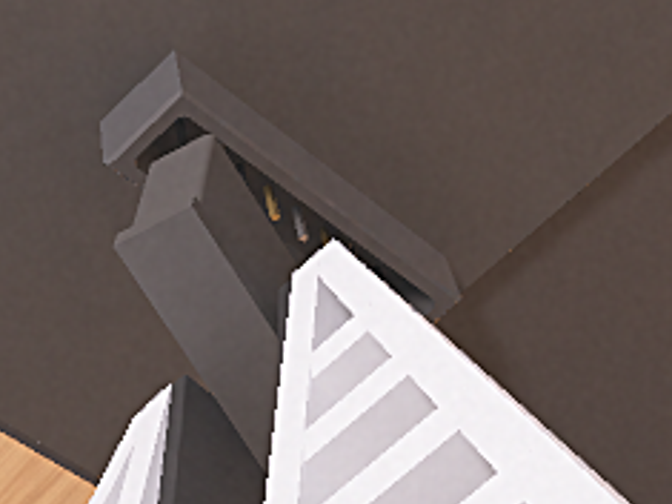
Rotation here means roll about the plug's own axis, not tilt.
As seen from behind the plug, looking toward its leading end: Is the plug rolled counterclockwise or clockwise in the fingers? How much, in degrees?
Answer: 16° clockwise
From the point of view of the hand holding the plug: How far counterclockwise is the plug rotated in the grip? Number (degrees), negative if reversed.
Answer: -16
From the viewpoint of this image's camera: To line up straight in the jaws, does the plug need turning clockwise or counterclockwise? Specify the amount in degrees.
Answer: 16° counterclockwise
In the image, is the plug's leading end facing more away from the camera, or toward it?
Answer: Away
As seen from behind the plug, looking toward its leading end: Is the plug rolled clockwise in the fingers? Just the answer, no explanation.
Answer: Yes
